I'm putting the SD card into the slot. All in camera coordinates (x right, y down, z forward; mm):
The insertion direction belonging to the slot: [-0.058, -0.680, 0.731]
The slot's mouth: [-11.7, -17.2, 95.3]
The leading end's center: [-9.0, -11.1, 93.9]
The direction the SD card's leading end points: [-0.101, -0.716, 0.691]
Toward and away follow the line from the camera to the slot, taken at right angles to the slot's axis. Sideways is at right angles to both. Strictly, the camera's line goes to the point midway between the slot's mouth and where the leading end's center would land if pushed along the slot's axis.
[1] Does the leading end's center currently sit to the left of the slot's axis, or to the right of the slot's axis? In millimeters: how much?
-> 3 mm right
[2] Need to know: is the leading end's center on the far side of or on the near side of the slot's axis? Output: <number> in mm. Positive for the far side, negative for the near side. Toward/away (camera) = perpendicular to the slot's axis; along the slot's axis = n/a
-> 3
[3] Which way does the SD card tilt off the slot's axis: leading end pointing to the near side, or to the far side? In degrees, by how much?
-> 2.8° to the near side
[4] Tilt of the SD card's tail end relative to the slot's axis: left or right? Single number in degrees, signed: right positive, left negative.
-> 2.7
